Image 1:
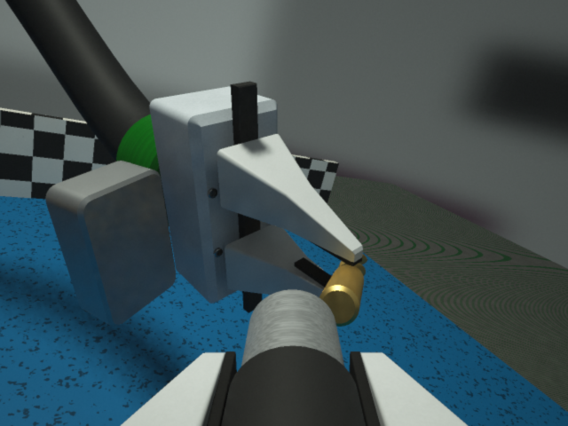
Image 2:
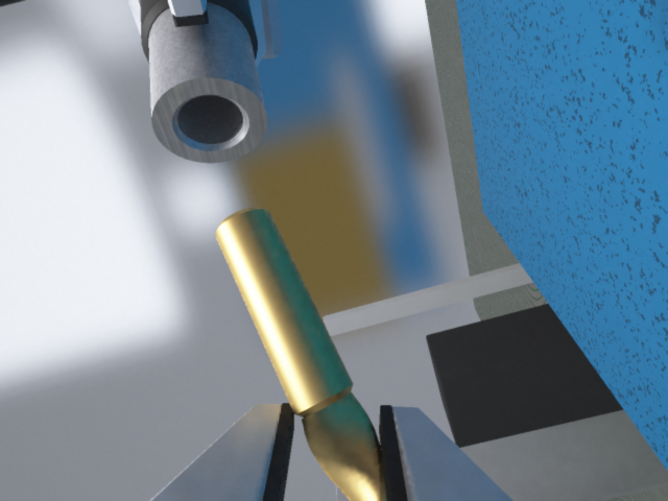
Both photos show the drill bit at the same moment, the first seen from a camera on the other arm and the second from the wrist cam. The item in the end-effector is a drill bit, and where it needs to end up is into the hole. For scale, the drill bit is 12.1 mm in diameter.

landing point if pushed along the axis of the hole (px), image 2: [233, 167]
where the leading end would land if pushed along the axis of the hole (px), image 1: [344, 336]
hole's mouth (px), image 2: [211, 124]

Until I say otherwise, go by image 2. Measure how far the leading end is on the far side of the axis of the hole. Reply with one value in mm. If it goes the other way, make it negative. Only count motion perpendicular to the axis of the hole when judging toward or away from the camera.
13
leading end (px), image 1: [338, 306]
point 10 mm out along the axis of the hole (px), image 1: [292, 308]
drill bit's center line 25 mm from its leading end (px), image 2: [292, 329]

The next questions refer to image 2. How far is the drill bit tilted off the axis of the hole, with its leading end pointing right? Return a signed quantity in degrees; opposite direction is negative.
-15

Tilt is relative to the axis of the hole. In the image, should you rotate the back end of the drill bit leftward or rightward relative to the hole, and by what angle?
Leftward, 15°
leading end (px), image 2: [241, 220]

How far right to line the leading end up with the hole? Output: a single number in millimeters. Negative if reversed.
-3
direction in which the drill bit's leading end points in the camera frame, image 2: [-0.44, -0.86, 0.24]
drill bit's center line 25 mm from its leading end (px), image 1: [345, 288]
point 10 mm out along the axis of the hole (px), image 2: [216, 162]
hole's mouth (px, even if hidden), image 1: [292, 328]

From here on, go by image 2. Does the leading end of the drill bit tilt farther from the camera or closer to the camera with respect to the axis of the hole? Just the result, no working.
closer
